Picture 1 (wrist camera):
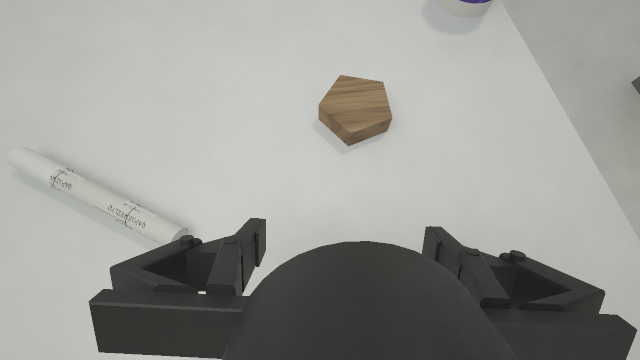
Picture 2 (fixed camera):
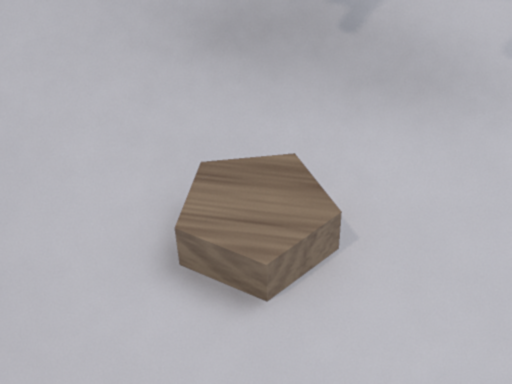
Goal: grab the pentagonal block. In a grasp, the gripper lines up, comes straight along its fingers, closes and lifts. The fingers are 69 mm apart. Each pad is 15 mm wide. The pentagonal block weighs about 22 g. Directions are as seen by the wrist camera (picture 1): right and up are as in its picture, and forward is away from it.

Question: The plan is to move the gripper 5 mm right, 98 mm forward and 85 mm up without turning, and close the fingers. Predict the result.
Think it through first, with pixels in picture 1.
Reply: Open fingertips: [296, 101] and [385, 105]
Their height above the table: 13 mm
Way in: a finger hits the pentagonal block at [389, 116].
Answer: A finger hits the pentagonal block on the way in.

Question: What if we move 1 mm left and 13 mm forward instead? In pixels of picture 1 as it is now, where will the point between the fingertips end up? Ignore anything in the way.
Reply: [339, 232]

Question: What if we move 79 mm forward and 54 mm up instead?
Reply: [335, 139]
